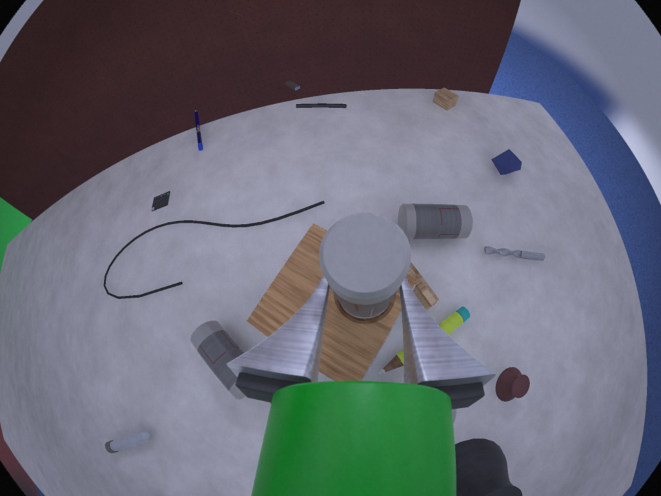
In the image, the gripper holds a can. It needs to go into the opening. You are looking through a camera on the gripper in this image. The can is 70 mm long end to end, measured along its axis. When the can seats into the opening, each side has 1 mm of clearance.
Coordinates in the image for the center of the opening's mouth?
[364, 292]

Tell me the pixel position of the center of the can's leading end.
[365, 291]

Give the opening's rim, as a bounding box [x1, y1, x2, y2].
[336, 265, 392, 320]

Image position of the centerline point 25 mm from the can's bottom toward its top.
[365, 282]

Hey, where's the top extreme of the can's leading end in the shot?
[364, 269]

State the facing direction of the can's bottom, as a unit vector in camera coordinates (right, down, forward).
[0.13, 0.38, 0.92]

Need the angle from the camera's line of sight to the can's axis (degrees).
12

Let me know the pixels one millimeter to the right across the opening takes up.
1.6

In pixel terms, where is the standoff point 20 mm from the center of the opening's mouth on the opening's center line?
[367, 285]

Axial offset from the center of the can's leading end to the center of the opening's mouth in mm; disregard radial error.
Hard to tell when looking along the axis: probably 0 to 10 mm. A side view would settle it.

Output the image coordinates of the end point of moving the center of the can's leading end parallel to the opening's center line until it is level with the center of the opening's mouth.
[364, 292]

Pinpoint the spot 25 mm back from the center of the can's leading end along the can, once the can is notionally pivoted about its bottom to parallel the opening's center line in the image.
[367, 282]

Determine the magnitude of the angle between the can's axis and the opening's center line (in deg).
3
